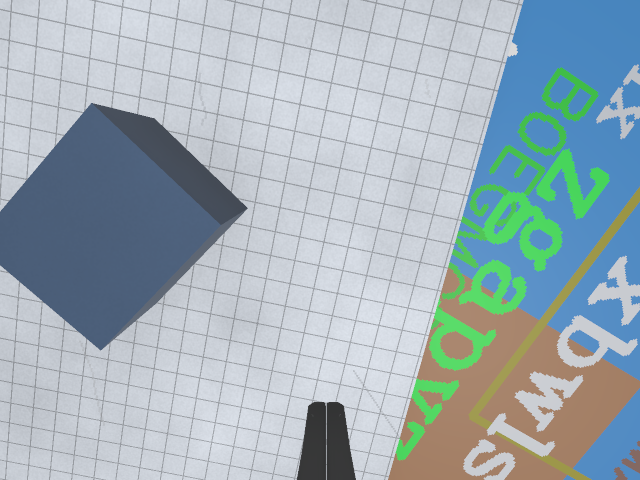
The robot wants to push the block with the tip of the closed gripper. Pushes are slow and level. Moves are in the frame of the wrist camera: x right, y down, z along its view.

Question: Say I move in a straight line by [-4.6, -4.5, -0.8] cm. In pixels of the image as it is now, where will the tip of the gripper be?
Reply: [160, 259]

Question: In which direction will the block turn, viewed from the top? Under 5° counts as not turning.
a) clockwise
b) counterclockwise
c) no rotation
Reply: c
